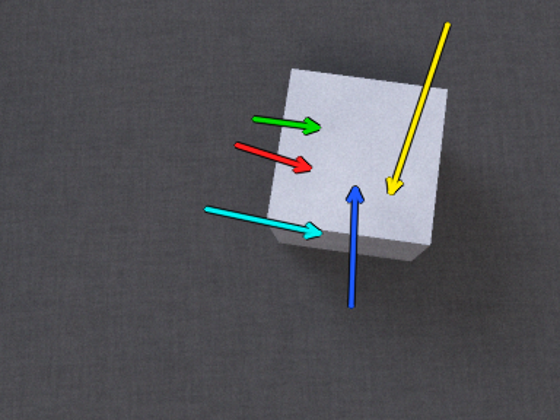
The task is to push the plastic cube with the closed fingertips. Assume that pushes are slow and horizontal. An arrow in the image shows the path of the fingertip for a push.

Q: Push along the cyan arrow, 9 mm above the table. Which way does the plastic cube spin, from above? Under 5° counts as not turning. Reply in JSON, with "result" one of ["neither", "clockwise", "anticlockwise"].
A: {"result": "anticlockwise"}

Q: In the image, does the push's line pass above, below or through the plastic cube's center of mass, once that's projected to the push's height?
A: Below it

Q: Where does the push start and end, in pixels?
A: From [206, 209] to [318, 233]
